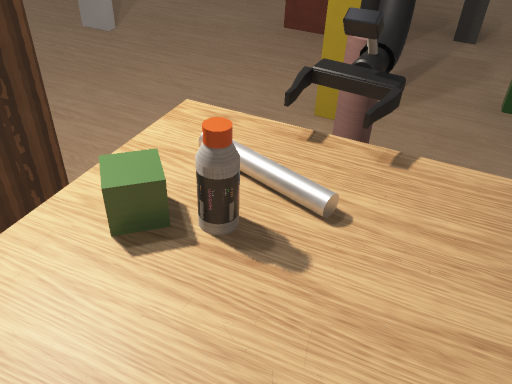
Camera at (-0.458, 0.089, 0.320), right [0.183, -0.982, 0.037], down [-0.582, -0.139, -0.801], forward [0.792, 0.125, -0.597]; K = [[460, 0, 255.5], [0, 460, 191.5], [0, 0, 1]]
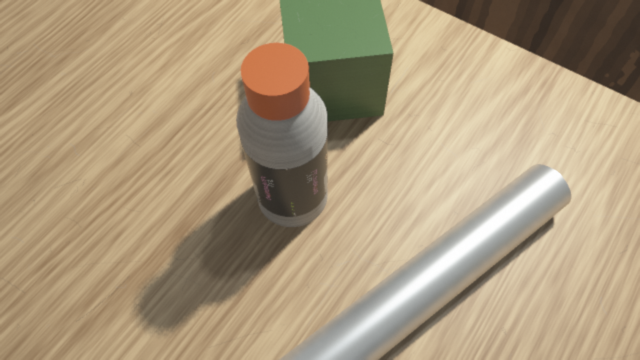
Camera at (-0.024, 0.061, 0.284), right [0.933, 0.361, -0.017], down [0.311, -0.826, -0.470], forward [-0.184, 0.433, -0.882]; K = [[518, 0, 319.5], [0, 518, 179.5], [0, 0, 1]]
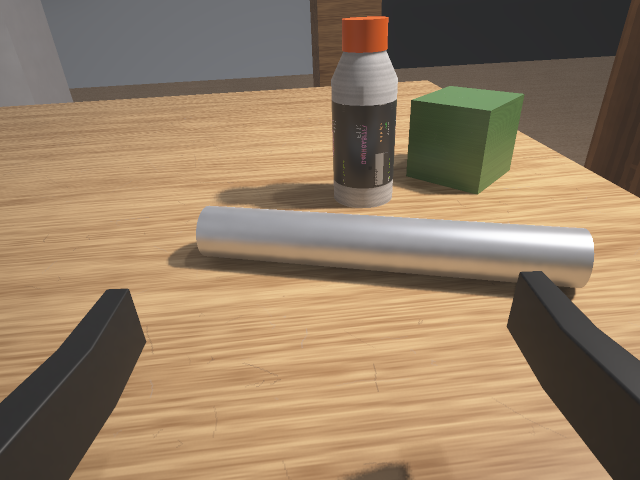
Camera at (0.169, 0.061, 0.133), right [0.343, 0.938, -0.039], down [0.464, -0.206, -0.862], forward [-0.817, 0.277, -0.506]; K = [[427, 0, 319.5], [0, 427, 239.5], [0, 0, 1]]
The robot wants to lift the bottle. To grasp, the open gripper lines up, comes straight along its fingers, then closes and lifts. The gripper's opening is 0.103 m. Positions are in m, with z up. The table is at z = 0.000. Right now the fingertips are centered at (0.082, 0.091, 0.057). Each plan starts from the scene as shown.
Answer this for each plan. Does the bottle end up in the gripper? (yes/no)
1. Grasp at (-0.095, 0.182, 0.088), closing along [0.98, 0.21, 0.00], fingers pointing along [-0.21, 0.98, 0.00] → yes
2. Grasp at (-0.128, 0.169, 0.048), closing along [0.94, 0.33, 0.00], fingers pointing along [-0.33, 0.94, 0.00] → no
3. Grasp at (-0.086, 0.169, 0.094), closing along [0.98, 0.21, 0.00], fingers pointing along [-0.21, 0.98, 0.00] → no
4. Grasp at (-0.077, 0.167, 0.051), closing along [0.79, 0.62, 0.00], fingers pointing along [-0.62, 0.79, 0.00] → no
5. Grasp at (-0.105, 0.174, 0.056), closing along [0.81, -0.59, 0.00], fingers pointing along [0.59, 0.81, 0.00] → no
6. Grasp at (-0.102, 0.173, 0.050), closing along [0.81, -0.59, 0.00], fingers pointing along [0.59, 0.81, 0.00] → no
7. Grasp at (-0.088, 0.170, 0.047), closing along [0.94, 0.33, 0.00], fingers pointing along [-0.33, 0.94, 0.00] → no
